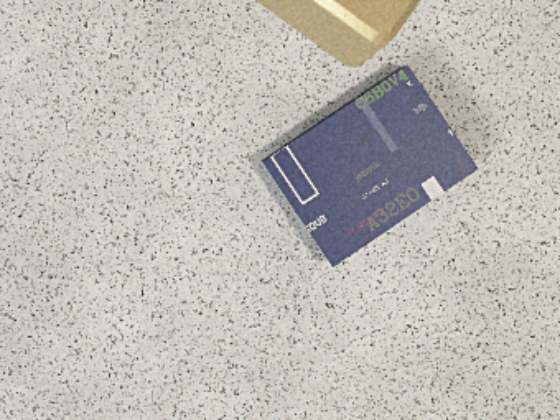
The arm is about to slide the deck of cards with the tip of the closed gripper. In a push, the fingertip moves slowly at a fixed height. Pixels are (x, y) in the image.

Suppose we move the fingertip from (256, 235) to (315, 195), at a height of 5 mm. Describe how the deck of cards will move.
It slides along with almost no turn.
